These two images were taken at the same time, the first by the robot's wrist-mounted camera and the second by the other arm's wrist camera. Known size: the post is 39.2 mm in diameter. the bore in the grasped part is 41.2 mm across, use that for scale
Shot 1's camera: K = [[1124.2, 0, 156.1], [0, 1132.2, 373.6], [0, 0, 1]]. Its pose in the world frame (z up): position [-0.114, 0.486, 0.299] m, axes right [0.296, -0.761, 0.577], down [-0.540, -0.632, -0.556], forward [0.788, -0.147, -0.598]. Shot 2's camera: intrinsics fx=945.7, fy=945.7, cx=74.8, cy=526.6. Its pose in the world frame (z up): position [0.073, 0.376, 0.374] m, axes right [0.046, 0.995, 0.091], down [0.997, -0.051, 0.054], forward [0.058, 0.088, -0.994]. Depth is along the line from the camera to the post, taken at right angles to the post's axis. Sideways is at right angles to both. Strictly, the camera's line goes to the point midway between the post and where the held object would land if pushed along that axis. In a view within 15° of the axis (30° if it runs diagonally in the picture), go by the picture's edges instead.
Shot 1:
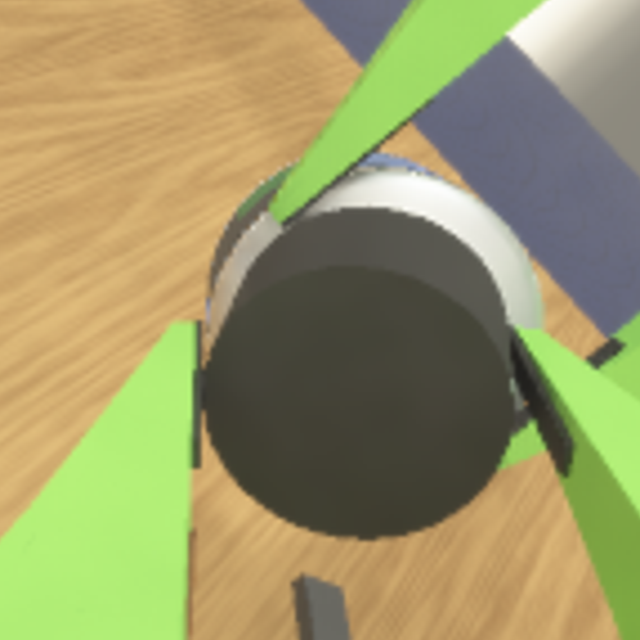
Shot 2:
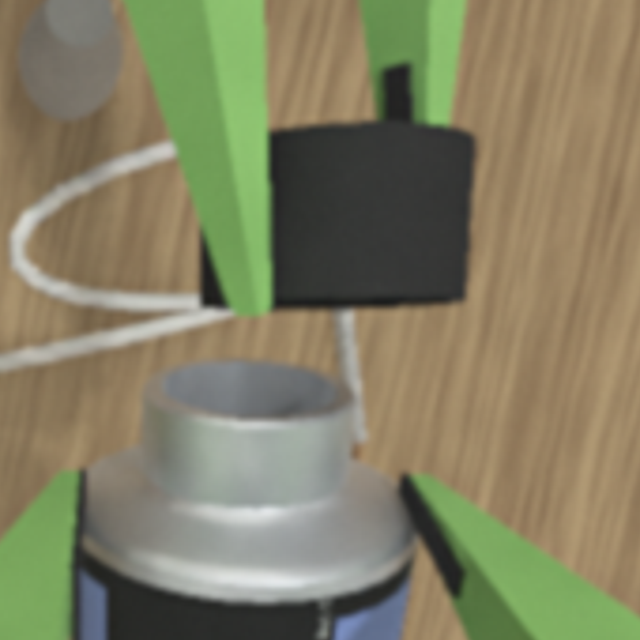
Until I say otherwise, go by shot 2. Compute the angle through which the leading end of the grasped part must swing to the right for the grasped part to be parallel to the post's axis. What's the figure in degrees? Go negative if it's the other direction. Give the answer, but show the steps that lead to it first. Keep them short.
Leading end at (328, 305)
20 mm back along its center line: (332, 185)
If it were straight, that would be at (341, 184)
The difference has a component of 7.9 px to the left
At about 6.11 px/mm, that's 7.9 / 6.11 = 1.3 mm
Its back end leans asin(1.3 / 20) = 4° that way, so its leading end points to the right
So: -4
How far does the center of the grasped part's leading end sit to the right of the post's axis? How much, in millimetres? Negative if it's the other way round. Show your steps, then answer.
Leading end at (328, 305), post at (248, 387)
Gap along the axis ≈ 15.5 mm
Pushed straight on, it lands at (318, 390)
Its miss has a component of 70.1 px to the right
Scale that way ≈ 5.56 px/mm
Offset = 70.1 / 5.56 = 12.6 mm
So: 12.6
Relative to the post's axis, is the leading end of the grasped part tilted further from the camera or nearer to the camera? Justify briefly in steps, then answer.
If it were straight, the grasped part would be seen about 77° from end-on
It's seen about 93° from end-on
Its back end leans 93 - 77 = 16° further from the camera, so its leading end points nearer to the camera
So: nearer
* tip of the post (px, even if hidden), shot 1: (391, 372)
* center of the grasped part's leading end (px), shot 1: (366, 337)
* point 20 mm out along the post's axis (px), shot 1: (410, 406)
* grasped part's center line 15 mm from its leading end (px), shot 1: (358, 378)
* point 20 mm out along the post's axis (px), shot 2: (256, 277)
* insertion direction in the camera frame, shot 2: [0.01, 0.90, 0.44]
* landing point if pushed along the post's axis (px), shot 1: (354, 315)
